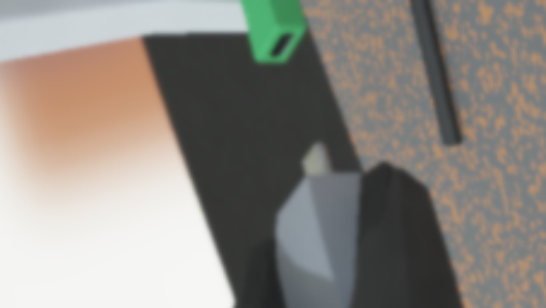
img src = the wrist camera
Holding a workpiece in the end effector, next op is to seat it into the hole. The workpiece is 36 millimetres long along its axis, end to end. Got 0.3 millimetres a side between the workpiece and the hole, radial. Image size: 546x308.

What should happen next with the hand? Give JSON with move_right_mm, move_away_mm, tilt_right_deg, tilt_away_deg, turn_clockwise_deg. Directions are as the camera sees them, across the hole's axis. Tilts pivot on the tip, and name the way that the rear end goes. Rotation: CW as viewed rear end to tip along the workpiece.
{"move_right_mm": 0.0, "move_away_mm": -0.1, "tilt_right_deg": 0, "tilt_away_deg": 0, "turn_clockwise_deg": 0}
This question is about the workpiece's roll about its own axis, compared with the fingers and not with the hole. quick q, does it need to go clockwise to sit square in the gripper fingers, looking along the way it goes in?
yes
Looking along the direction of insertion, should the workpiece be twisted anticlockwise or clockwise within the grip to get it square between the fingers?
clockwise
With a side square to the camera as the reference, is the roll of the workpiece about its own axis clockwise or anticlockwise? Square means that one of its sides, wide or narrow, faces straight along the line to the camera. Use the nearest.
clockwise
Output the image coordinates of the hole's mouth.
(281, 45)
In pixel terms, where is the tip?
(313, 153)
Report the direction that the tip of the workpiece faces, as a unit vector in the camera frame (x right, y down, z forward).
[-0.28, -0.80, 0.53]
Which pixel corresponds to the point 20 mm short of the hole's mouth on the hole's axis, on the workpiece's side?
(316, 161)
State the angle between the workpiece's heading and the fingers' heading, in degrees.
26
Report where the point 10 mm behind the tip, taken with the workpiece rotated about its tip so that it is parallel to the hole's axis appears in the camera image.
(332, 215)
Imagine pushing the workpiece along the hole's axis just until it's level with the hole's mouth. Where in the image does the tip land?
(281, 45)
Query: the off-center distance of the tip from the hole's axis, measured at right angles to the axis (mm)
0
